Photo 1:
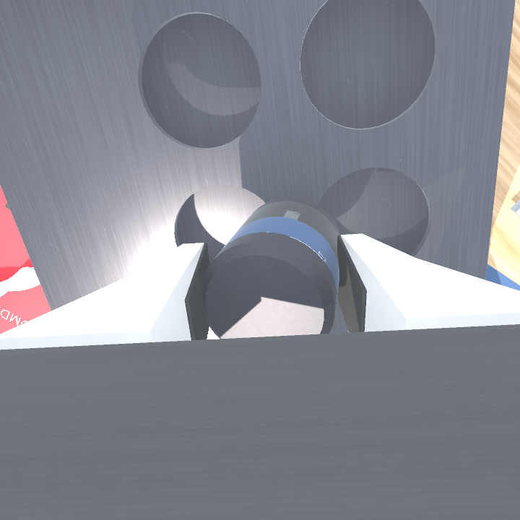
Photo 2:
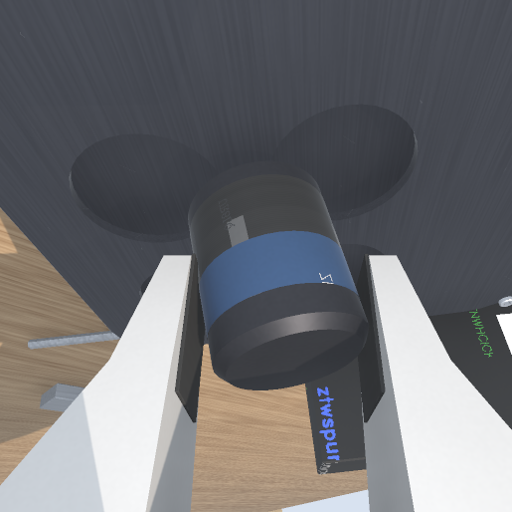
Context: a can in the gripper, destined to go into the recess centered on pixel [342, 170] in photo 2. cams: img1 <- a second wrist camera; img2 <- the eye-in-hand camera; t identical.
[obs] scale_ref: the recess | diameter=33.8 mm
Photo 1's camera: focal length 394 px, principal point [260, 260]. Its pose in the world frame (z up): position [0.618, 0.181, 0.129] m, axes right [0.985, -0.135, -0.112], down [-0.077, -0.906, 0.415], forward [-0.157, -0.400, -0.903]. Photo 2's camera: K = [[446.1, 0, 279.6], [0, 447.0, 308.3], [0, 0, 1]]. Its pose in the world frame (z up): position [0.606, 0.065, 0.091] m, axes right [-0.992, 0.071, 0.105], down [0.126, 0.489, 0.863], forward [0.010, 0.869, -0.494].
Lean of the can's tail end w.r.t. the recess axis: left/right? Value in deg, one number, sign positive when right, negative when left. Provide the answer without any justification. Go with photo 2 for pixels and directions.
+7
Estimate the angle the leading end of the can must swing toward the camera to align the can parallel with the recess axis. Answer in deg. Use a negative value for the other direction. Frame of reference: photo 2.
-2
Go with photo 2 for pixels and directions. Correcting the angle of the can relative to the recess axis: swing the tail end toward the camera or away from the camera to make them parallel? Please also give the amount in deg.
Toward, 2°
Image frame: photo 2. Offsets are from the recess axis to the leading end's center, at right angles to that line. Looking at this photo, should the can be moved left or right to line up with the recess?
It should be moved right.
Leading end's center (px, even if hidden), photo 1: [291, 245]
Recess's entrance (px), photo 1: [226, 237]
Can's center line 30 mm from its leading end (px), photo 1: [269, 294]
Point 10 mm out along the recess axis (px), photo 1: [220, 250]
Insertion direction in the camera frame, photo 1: [0.11, -0.42, 0.90]
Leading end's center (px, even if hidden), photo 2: [254, 207]
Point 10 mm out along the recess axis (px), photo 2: [350, 203]
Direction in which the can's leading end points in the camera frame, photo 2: [-0.22, -0.85, 0.47]
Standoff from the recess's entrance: 8.3 mm
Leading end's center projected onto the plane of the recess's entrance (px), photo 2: [251, 179]
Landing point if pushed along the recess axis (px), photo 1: [292, 234]
